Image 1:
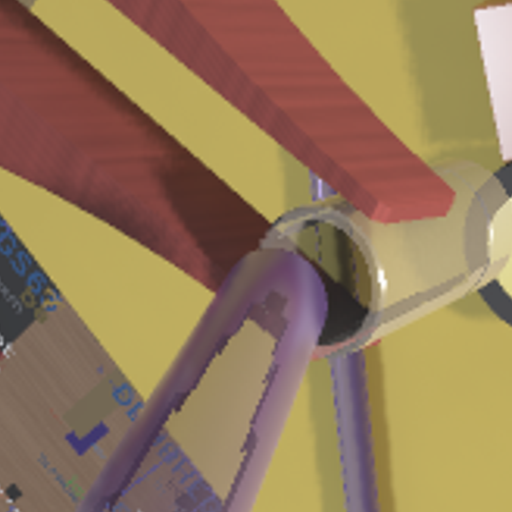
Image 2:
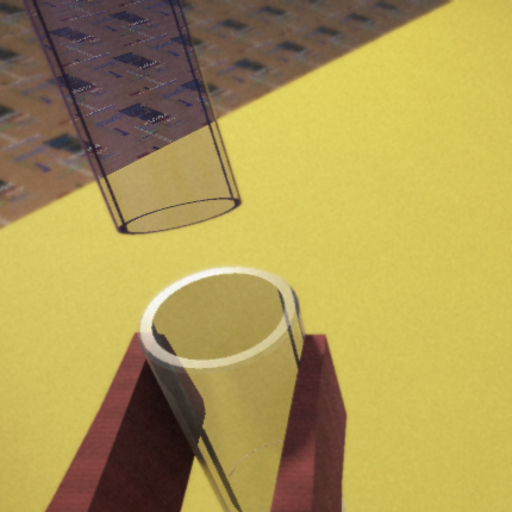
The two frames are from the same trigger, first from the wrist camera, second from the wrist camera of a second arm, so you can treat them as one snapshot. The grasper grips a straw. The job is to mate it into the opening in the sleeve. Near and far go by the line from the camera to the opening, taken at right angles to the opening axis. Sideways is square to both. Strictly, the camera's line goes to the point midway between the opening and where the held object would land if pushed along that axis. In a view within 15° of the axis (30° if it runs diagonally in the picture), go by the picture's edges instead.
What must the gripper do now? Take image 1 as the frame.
Swing the straw's back end 9° up in the image and 19° away from the camera, pivoting on its leading end. Then guide it straight in.
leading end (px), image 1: (275, 302)
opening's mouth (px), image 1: (317, 283)
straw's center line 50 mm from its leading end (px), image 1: (197, 456)
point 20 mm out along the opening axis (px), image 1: (227, 321)
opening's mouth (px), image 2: (219, 313)
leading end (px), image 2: (181, 214)
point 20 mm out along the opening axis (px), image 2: (151, 122)
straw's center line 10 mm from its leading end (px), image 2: (137, 93)
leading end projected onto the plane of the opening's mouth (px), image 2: (215, 309)
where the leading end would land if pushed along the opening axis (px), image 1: (323, 282)
